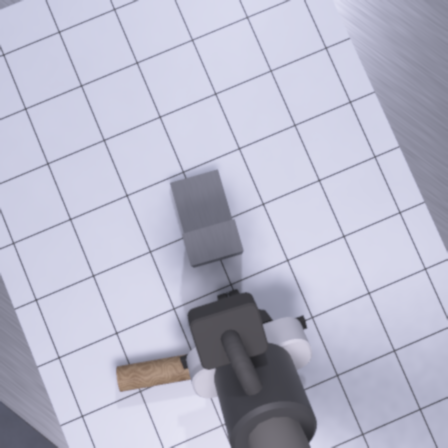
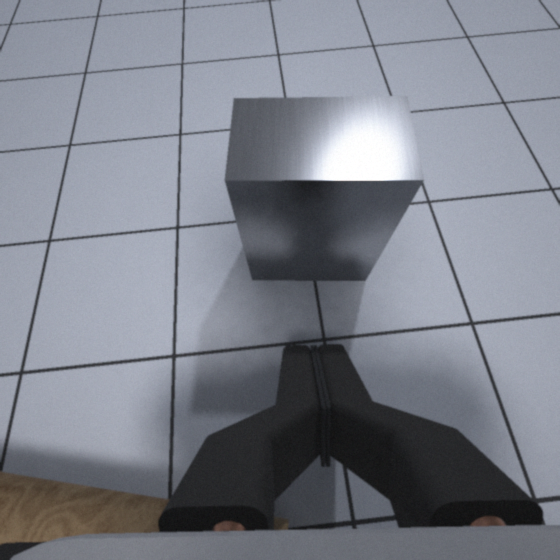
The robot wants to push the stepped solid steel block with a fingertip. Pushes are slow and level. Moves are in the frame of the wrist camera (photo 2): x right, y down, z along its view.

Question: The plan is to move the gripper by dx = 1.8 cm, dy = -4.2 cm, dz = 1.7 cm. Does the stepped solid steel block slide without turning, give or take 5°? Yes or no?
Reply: No

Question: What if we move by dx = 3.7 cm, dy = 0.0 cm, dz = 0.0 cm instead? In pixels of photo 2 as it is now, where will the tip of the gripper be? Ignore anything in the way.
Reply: [427, 368]

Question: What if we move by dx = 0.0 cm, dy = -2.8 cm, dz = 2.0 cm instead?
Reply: [308, 283]

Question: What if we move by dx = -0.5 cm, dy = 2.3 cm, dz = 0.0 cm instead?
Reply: [298, 439]

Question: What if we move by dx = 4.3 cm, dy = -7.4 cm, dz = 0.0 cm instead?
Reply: [444, 141]

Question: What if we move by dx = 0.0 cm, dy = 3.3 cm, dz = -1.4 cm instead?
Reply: [319, 499]
